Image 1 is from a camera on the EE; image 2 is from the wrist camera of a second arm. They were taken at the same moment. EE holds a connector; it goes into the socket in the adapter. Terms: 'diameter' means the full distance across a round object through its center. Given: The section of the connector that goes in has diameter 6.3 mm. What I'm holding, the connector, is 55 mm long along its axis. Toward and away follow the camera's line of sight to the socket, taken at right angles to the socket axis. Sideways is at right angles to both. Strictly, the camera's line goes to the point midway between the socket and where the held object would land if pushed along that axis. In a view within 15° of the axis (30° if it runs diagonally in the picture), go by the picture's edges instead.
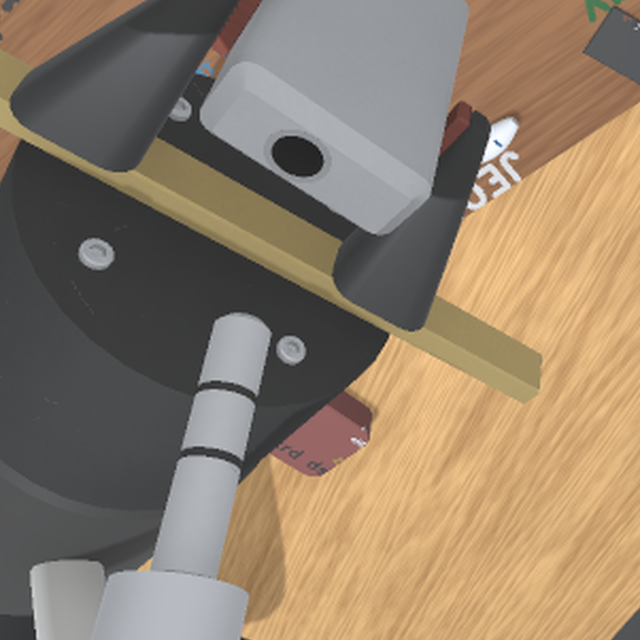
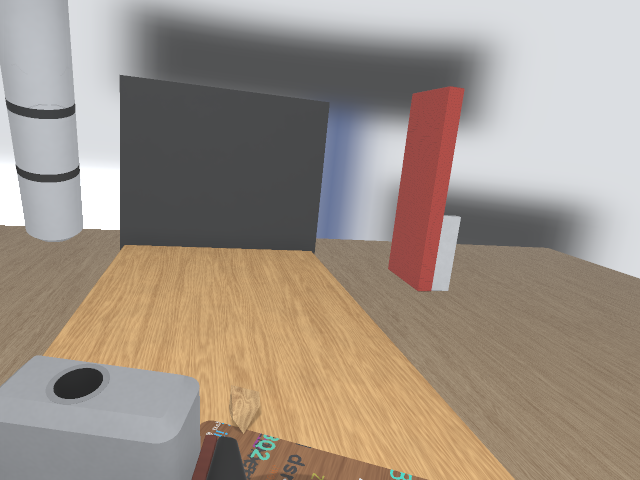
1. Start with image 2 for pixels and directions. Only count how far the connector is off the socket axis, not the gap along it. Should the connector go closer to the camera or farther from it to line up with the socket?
Farther
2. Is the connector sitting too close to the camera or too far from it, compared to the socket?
Too close
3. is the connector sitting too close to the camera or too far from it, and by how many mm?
too close to the camera, 2 mm
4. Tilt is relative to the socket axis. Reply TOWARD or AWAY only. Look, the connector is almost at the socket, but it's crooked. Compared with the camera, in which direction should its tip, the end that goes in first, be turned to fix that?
TOWARD
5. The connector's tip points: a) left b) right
a
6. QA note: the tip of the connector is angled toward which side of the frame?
Left
